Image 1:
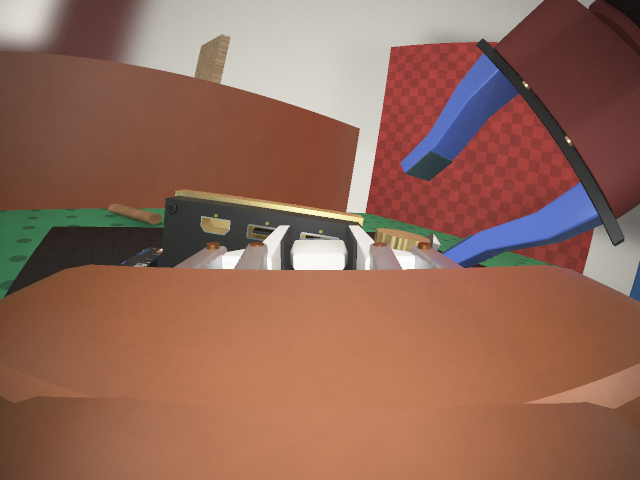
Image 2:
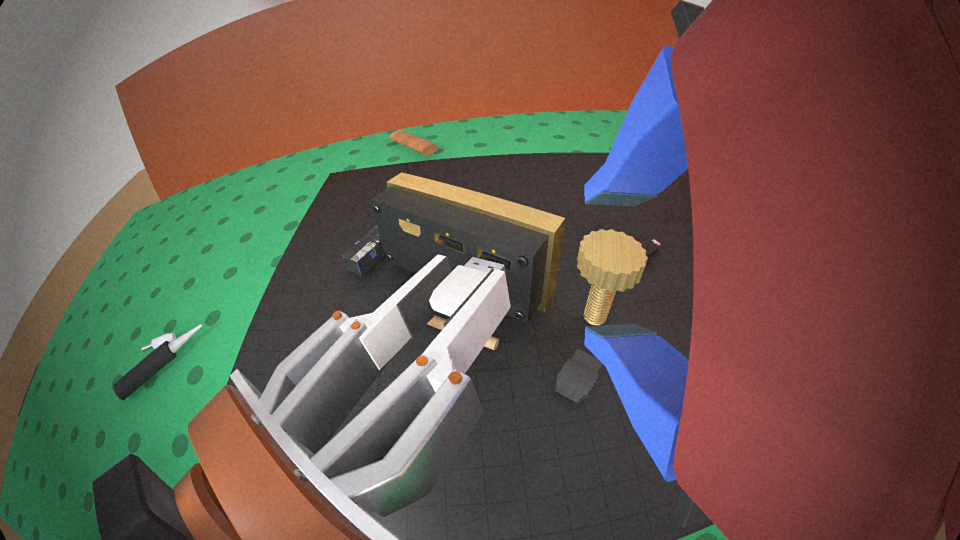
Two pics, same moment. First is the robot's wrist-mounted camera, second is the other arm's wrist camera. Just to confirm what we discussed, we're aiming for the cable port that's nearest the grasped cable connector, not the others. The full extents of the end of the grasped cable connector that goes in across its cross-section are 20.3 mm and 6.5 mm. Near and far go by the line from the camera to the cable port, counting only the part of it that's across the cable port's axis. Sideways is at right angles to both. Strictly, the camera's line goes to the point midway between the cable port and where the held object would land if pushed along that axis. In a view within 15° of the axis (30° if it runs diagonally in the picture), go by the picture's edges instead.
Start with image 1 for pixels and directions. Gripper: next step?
Roll the grasped cable connector 9.0° clockwise, as seen from its tail end. Then slide it straight in.
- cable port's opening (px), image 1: (319, 242)
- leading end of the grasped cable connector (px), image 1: (319, 244)
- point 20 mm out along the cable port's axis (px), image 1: (319, 250)
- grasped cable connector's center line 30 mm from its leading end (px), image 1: (318, 258)
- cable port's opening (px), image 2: (494, 259)
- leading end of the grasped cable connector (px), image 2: (489, 265)
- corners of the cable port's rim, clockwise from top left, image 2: (477, 248), (510, 261), (510, 270), (478, 258)
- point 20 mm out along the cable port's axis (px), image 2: (473, 282)
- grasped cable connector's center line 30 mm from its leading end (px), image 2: (456, 301)
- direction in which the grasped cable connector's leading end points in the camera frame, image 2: [0.53, -0.59, 0.61]
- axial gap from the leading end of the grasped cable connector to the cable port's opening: 5.3 mm
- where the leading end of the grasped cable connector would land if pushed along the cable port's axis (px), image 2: (494, 259)
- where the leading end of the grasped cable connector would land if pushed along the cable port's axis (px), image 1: (319, 242)
